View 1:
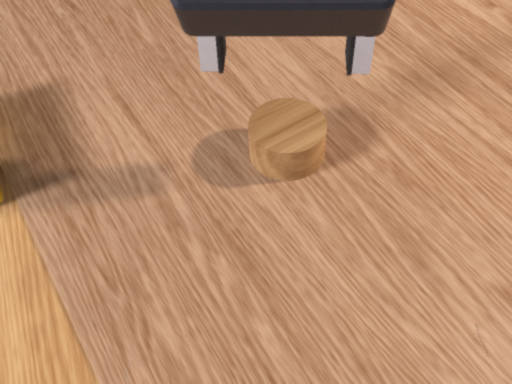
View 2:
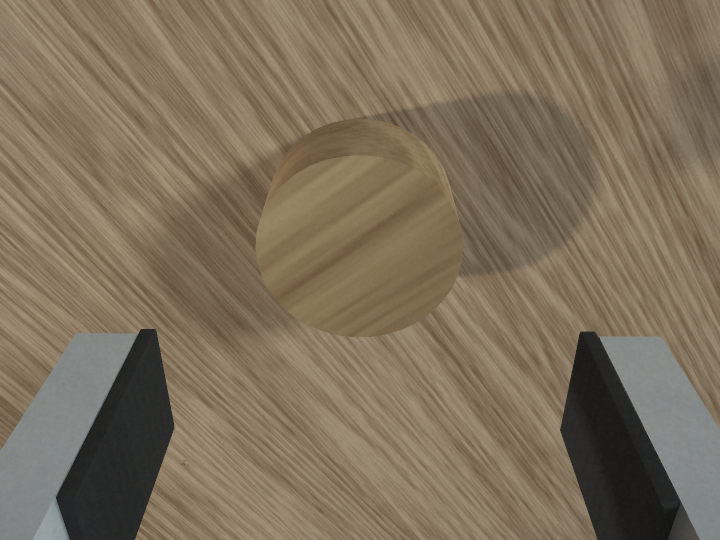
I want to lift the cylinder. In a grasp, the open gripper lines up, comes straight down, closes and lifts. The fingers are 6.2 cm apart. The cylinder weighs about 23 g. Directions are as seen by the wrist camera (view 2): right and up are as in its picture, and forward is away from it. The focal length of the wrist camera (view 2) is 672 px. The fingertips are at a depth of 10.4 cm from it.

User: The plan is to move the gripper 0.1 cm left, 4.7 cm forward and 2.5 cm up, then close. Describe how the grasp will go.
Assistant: It's held firmly, and lifts cleanly.

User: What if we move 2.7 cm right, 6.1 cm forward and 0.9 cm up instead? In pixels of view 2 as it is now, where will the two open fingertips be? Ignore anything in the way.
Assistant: (349, 300) and (602, 301)

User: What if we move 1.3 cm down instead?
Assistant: (166, 462) and (568, 466)
